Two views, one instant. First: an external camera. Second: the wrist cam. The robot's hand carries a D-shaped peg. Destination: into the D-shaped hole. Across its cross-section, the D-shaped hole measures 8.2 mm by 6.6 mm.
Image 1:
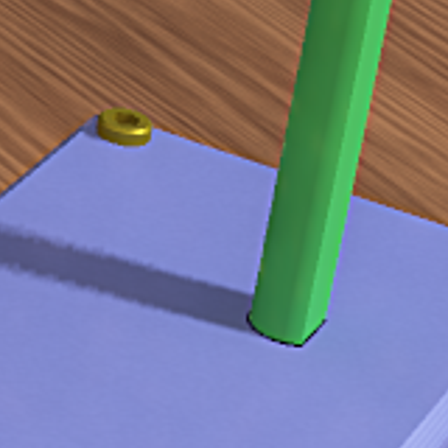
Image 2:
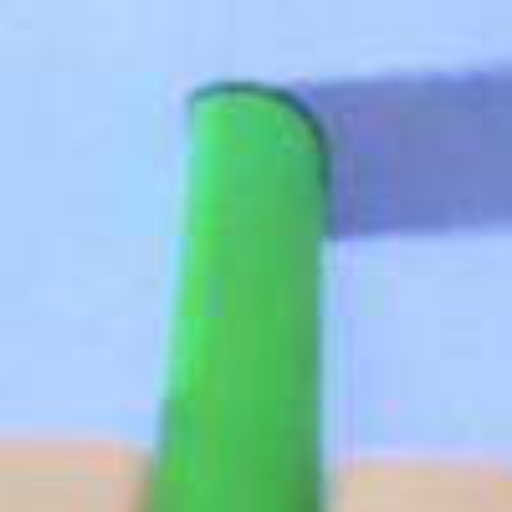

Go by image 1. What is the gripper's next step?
It's lined up and straight, so guide it straight in.
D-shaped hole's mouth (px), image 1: (290, 325)
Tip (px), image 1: (291, 323)
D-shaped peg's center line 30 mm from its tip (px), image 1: (352, 21)
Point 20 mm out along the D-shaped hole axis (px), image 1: (330, 127)
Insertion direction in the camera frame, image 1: [-0.18, 0.81, 0.56]
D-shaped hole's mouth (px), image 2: (238, 167)
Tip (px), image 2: (238, 170)
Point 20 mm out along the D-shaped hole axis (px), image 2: (227, 331)
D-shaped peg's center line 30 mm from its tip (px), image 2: (219, 432)
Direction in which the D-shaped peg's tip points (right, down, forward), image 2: [0.00, -0.41, 0.91]
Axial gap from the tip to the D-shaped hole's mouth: 0 mm
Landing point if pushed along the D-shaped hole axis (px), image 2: (238, 169)
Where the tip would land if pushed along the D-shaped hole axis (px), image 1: (290, 324)
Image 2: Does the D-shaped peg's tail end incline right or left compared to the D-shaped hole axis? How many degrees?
0°
